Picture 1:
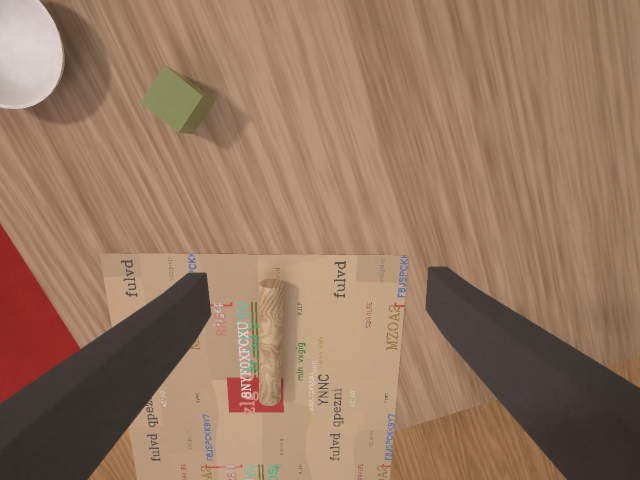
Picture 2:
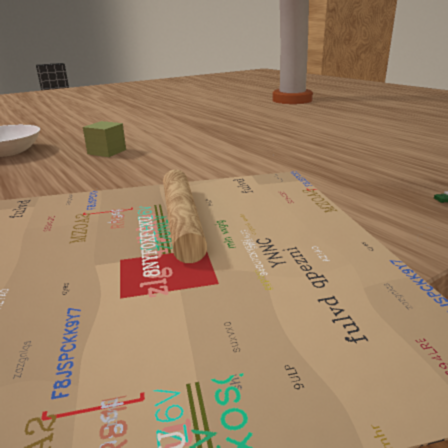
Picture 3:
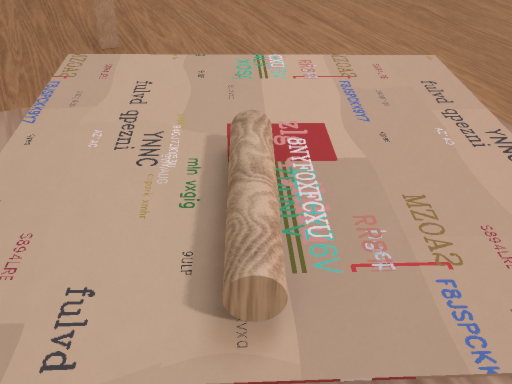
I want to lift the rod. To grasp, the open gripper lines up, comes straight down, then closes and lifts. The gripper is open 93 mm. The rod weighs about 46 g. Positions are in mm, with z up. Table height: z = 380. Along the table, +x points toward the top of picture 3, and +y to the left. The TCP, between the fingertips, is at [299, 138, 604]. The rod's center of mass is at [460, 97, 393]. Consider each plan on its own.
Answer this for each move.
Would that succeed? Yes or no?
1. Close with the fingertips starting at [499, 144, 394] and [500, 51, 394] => Yes
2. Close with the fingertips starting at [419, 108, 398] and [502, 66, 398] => No
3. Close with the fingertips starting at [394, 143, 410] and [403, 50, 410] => No
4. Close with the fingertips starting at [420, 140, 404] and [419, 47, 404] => No
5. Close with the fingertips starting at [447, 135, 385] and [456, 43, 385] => Yes
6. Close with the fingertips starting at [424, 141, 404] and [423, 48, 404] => No
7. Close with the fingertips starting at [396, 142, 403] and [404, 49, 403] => No
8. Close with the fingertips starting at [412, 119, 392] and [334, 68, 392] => No
